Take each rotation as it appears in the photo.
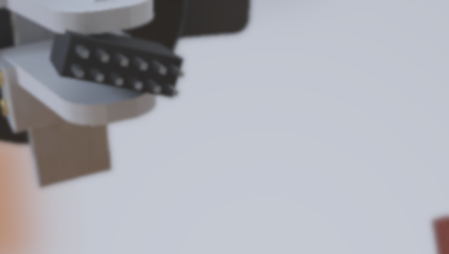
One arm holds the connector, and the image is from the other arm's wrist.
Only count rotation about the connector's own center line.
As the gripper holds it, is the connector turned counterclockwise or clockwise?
clockwise
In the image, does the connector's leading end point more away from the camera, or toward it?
toward
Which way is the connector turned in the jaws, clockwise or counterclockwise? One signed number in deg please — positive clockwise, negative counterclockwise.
21
